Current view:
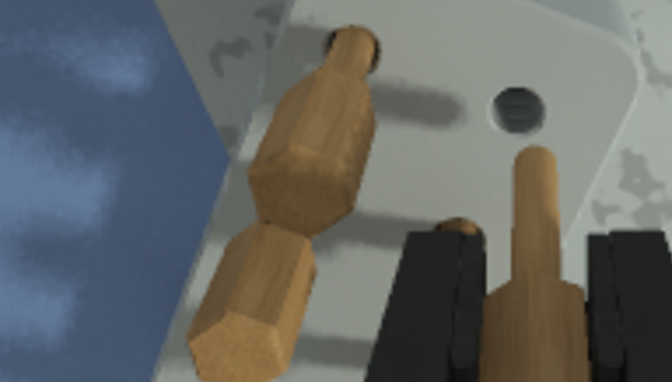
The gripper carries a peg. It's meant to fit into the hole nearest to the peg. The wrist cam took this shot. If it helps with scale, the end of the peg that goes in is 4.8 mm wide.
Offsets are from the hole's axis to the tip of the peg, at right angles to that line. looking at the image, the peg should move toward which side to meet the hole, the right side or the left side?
the left side

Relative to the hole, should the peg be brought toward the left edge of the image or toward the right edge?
It should be brought toward the left edge.

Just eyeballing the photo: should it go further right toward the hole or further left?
It should go further left.

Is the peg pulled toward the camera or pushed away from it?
pushed
